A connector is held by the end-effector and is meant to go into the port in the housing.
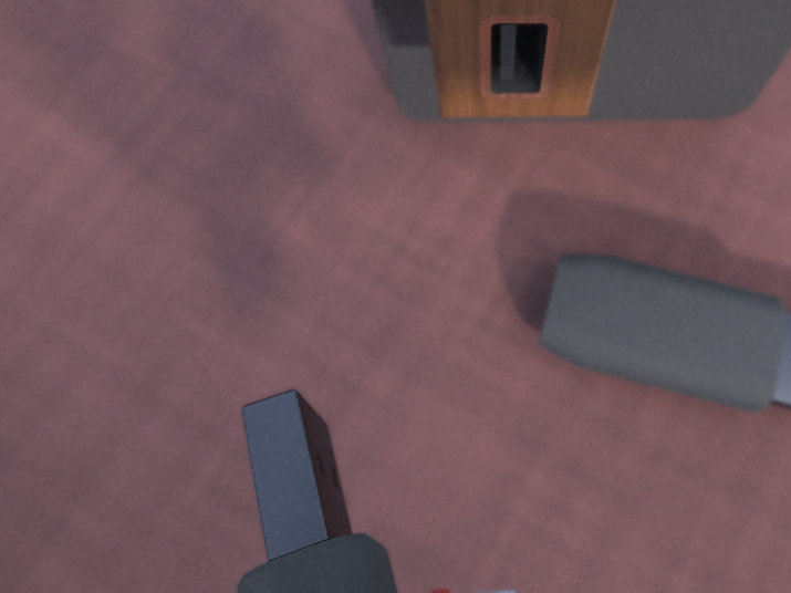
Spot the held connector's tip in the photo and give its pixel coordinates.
(287, 414)
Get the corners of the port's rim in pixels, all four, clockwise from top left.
(490, 23), (548, 22), (539, 93), (490, 93)
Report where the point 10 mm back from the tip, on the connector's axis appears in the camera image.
(311, 534)
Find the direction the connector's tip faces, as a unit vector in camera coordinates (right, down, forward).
[-0.33, -0.82, 0.47]
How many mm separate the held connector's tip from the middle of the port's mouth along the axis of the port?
32 mm
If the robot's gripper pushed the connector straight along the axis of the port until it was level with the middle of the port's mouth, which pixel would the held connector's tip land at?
(312, 91)
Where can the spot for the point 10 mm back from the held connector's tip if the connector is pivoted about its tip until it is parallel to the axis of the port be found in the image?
(277, 542)
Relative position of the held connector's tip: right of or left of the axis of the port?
Left
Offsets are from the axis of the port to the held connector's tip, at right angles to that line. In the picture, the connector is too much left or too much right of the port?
Too much left
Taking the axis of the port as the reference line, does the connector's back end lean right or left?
Right
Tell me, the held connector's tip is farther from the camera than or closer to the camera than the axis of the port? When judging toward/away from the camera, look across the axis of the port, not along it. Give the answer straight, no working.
Farther
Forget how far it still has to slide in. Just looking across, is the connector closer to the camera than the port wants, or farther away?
farther away
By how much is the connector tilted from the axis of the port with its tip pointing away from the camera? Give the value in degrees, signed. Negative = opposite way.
11
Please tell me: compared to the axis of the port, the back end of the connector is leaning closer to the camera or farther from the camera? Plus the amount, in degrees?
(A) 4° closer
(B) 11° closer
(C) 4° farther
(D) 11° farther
B
